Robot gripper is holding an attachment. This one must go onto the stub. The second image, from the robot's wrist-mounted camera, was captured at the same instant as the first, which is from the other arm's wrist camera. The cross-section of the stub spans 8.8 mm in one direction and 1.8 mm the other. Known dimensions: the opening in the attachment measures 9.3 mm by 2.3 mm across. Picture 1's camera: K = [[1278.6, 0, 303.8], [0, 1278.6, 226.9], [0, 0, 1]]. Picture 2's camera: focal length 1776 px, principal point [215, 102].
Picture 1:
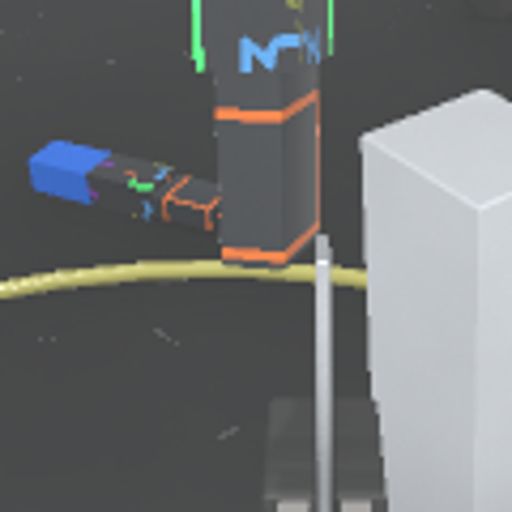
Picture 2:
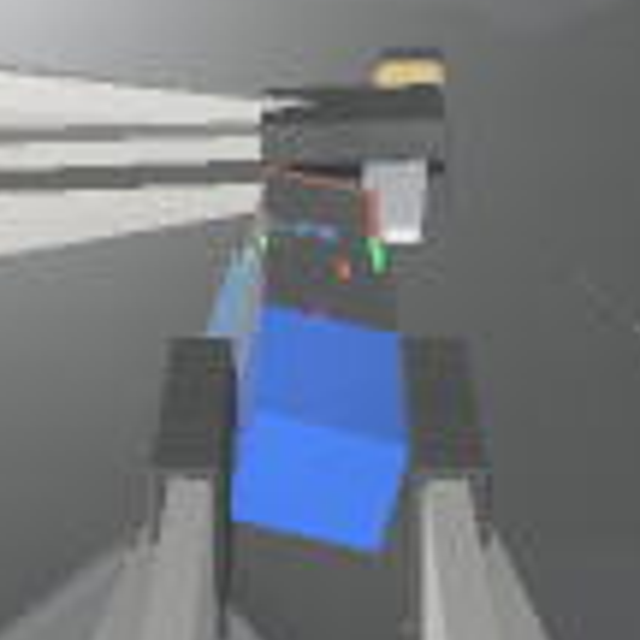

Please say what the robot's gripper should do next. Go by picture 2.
Swing the attachment's rear end 5.4° to the left, pivoting on its leading end. Twist it 16.2° anticlockwise, as seen from its rear end. Move the attachment 10 mm to the right and 4 mm away from the viewer. Then guide it straight on.

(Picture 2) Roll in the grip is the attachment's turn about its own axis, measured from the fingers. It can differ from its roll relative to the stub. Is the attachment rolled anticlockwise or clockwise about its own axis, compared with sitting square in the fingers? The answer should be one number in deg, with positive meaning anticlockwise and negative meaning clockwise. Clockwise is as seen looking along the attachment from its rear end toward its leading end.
-14.5

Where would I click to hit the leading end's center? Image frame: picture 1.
[272, 250]

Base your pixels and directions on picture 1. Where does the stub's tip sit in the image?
[322, 247]

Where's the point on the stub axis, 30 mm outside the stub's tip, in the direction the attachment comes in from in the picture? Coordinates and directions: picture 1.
[320, 5]

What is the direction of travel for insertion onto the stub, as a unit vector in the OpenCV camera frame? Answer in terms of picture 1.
[0.01, 0.93, 0.38]

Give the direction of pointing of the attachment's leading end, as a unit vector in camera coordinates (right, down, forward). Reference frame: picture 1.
[0.02, 0.96, 0.28]

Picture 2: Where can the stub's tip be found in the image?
[385, 236]

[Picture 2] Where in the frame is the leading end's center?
[315, 204]

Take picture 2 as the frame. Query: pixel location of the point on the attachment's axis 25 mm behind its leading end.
[316, 283]

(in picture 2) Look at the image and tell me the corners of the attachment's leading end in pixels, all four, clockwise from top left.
[266, 163], [378, 190], [363, 244], [252, 218]

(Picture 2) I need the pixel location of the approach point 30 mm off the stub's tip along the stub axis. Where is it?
[370, 337]

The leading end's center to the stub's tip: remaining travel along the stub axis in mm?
3 mm

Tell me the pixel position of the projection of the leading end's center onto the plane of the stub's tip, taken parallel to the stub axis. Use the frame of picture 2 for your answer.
[317, 194]

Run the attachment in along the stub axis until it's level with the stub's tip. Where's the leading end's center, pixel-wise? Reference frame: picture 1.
[273, 276]
